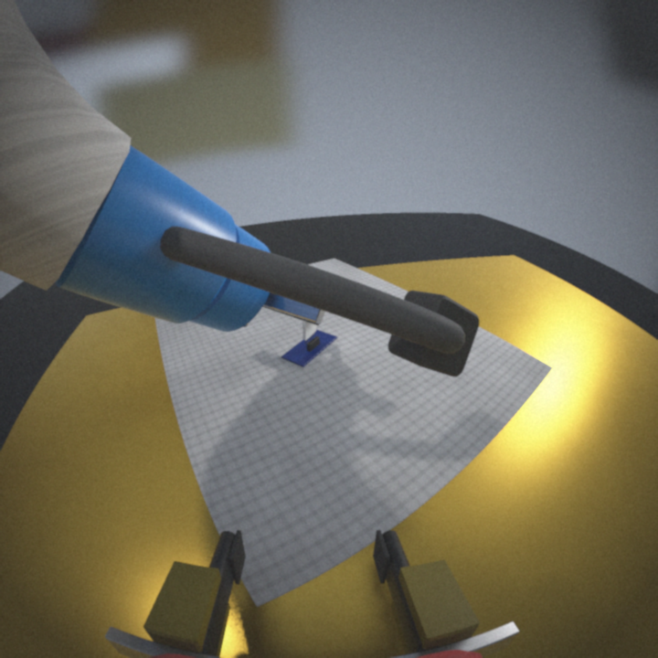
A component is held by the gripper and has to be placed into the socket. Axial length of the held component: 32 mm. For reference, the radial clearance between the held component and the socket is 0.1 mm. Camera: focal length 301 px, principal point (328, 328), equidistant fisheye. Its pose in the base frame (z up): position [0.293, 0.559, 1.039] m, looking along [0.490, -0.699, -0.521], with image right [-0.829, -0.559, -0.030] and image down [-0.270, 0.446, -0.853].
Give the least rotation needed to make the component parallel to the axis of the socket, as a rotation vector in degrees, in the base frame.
[8, 11, 0]
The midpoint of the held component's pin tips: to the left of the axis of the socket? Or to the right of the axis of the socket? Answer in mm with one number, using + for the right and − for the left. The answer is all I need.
-3
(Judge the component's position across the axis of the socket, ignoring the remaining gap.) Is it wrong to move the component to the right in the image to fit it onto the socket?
No
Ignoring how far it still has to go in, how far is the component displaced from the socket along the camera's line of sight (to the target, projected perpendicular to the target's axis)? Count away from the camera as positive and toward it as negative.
-5 mm
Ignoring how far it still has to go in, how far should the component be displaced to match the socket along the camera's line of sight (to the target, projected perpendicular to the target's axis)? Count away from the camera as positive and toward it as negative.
+5 mm
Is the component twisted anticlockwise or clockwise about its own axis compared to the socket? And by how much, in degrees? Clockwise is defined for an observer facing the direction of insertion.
Hard to tell from this view: somewhere between 18° clockwise and 13° anticlockwise. A closer look or another angle would help.
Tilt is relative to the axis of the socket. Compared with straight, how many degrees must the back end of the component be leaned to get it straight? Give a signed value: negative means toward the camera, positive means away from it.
+13°
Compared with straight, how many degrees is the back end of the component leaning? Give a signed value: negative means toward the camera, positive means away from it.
-13°
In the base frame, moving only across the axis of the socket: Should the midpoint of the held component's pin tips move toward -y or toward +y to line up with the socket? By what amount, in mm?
-y, 6 mm
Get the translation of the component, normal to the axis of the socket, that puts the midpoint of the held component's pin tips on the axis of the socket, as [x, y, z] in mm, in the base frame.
[0.6, -5.9, 0.0]
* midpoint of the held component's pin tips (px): (309, 340)
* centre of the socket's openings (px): (312, 340)
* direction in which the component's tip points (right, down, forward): [-0.05, 0.72, 0.69]
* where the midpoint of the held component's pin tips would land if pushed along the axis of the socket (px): (309, 343)
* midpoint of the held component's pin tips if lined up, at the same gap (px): (312, 337)
